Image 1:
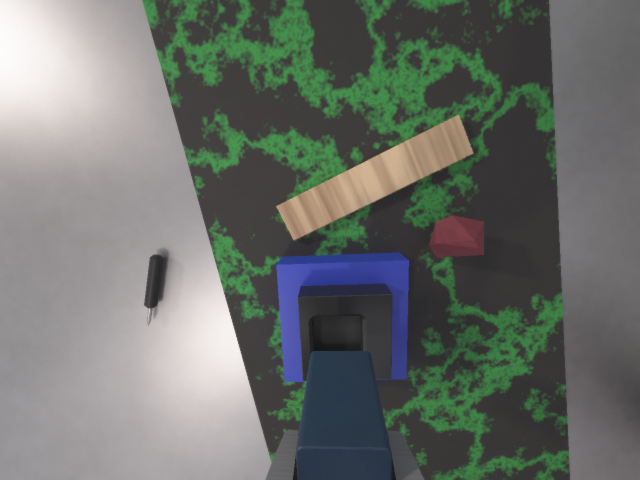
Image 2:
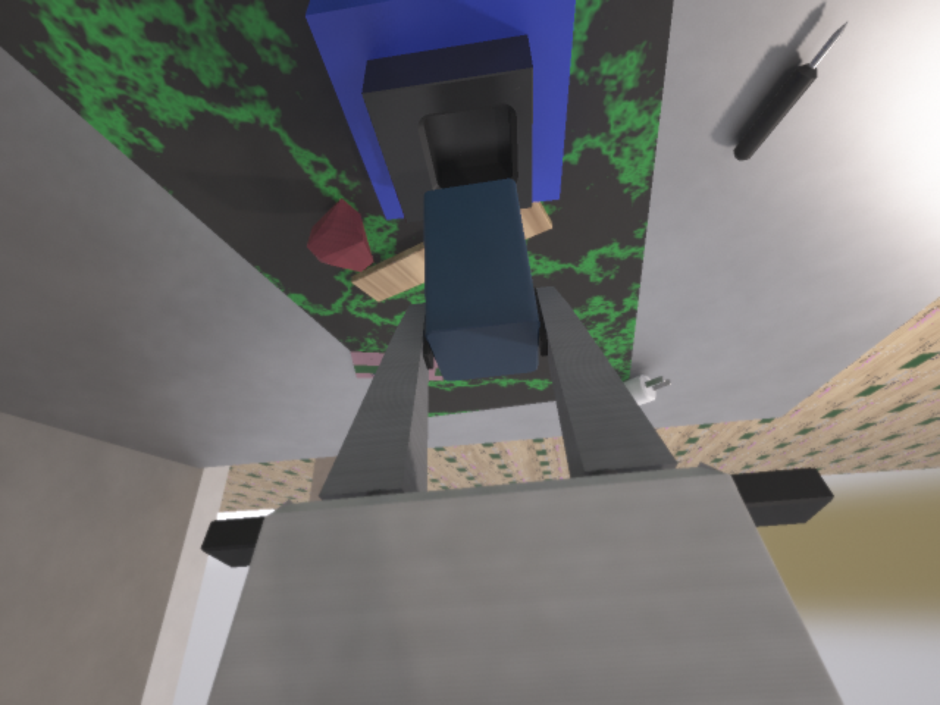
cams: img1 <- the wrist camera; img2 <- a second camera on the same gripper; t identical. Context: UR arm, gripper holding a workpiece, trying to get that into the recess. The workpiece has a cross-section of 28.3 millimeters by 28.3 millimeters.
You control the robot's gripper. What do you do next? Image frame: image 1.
Swing the workpiece's back end 2° right, pivoting on its tip. Then slide it straight in.
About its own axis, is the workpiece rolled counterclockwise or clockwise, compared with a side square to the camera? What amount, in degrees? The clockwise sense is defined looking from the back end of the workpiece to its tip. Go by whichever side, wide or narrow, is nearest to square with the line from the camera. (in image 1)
0°
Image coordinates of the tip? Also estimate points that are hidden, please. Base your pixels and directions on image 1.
(341, 377)
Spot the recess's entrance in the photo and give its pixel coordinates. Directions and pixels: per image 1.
(338, 341)
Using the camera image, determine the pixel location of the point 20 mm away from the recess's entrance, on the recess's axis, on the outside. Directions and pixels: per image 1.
(339, 360)
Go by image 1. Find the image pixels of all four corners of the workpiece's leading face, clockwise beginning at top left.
(311, 351), (369, 351), (370, 402), (313, 401)
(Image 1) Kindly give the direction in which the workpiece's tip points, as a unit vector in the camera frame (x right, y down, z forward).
[0.06, -0.21, 0.98]
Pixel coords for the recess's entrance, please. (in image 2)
(471, 155)
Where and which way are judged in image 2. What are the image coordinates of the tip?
(473, 220)
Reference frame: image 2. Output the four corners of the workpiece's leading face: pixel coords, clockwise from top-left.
(423, 191), (514, 177), (516, 244), (440, 254)
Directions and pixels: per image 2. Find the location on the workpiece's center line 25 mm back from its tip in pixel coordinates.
(479, 279)
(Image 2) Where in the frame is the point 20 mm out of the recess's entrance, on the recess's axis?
(472, 193)
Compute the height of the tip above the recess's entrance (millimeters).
33
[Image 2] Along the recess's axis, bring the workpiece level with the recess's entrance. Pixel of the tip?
(471, 154)
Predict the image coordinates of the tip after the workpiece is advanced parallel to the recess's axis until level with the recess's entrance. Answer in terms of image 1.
(337, 341)
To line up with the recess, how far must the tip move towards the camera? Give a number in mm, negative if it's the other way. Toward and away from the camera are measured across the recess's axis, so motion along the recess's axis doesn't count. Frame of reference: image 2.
0
